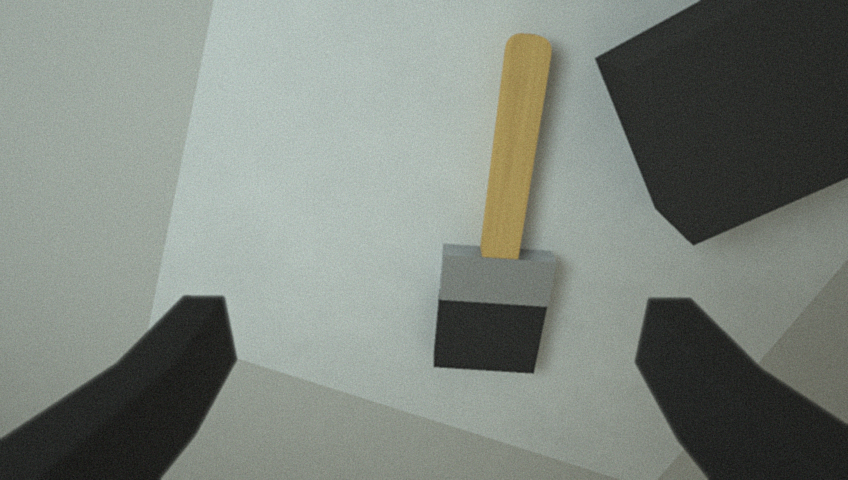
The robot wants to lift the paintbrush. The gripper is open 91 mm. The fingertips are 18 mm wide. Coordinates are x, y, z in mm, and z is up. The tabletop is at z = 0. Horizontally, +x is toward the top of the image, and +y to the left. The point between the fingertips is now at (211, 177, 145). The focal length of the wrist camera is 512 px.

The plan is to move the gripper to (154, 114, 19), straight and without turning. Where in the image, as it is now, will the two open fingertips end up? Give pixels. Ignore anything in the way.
(469, 275) and (656, 276)

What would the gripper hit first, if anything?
Nothing

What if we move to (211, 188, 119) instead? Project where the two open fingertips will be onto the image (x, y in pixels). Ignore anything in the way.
(224, 272) and (563, 273)

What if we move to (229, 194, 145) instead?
(137, 256) and (573, 257)

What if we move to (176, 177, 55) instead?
(323, 271) and (545, 272)

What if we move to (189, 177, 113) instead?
(281, 325) and (588, 327)

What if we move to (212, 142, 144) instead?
(384, 326) and (798, 329)

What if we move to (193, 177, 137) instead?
(253, 369) and (617, 372)
